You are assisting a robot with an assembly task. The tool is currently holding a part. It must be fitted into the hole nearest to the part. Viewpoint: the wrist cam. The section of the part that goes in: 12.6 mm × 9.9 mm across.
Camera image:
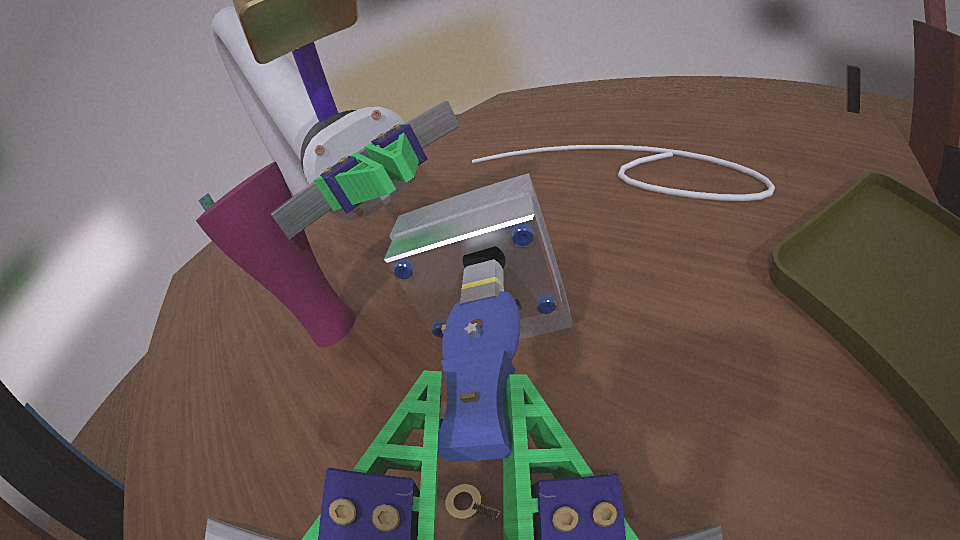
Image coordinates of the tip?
x=483, y=270
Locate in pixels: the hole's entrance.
x=484, y=261
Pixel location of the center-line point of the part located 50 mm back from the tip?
x=475, y=416
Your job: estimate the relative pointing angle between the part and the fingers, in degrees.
7.0°
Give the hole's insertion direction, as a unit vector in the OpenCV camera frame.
[0.04, -0.61, 0.79]
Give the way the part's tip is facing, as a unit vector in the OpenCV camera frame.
[0.04, -0.67, 0.75]
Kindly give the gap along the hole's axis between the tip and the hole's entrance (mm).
5 mm
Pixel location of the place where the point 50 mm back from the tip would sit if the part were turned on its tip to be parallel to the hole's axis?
x=476, y=408
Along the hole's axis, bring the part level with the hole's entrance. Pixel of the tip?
x=484, y=260
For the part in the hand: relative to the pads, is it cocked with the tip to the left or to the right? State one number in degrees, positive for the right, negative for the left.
3.0
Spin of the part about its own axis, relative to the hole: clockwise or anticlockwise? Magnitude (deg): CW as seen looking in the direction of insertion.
0.0°
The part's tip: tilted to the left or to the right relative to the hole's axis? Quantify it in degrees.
0.0°
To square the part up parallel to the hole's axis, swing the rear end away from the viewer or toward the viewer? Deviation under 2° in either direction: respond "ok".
toward
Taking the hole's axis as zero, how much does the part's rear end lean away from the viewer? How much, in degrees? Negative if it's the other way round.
4.5
